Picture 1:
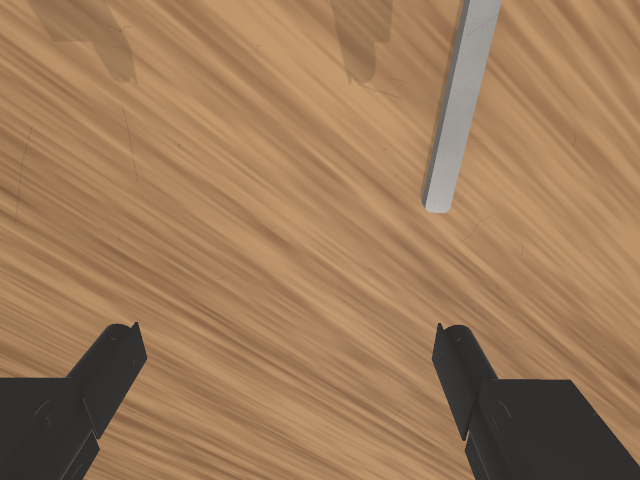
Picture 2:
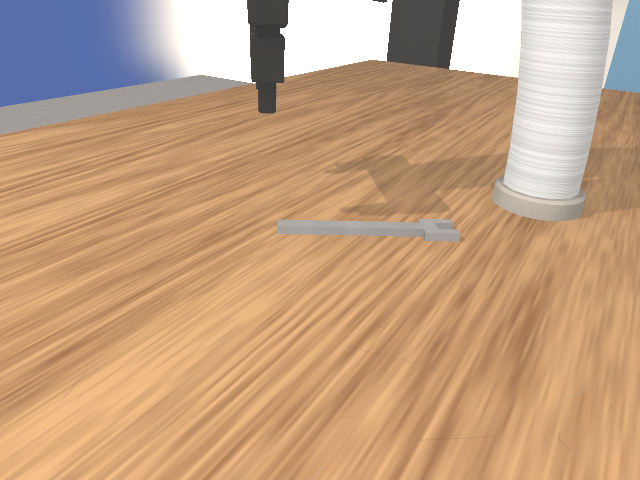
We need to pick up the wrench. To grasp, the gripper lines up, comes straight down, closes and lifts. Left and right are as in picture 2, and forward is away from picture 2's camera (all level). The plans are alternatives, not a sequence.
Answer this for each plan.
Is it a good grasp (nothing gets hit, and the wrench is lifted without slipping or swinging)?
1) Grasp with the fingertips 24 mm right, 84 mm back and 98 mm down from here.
Yes.
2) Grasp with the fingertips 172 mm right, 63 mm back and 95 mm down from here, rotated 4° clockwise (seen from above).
Yes.
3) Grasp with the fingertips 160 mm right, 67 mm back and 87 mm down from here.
No.
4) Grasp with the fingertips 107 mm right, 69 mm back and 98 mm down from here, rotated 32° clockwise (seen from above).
Yes.
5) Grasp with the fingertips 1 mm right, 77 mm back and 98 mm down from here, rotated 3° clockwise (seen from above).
No.
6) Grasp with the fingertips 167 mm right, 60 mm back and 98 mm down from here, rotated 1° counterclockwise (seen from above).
Yes.
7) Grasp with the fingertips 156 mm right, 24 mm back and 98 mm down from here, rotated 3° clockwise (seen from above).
No.
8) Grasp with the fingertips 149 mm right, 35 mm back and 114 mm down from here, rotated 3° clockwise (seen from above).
No.
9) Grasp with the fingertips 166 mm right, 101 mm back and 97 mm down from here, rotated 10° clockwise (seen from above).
No.
